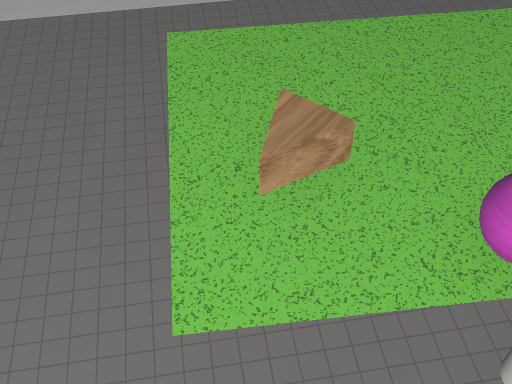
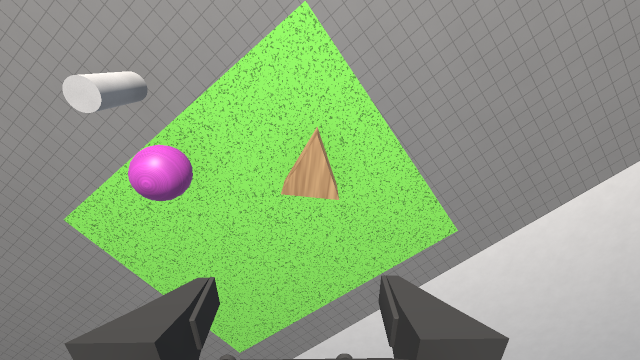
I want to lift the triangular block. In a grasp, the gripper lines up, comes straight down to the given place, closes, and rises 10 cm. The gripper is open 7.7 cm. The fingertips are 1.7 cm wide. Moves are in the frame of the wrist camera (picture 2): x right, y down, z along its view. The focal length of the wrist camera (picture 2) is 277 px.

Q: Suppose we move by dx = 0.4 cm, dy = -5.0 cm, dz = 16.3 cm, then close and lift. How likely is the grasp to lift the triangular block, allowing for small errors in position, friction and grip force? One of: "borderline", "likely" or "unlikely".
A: likely

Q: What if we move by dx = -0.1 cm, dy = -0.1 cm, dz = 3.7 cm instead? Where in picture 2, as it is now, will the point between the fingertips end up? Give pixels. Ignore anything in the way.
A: [301, 264]

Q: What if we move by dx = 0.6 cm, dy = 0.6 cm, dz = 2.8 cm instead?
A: [313, 280]

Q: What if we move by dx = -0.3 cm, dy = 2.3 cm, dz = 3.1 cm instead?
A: [296, 308]

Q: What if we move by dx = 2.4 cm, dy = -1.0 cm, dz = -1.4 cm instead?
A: [352, 279]

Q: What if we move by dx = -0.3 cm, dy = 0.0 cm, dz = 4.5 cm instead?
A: [299, 261]

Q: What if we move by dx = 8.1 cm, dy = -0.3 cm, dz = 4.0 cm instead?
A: [433, 259]

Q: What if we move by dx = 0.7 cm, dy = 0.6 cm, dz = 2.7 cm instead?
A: [315, 281]
